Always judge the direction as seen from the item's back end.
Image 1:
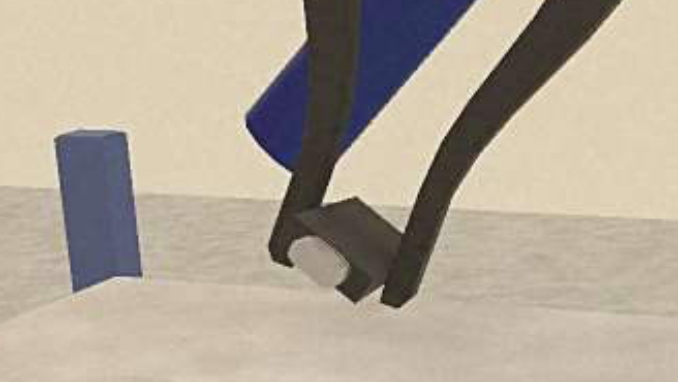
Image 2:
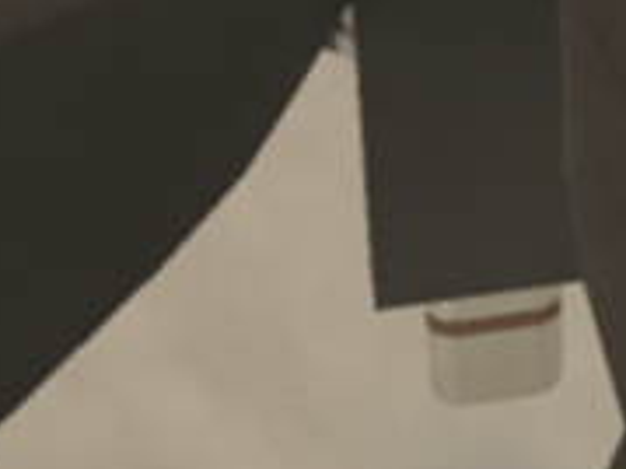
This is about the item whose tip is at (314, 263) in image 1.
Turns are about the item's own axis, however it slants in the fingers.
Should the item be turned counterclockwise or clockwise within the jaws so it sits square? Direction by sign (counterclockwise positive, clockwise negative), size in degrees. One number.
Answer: -18

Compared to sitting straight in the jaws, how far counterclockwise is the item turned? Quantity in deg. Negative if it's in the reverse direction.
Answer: 18
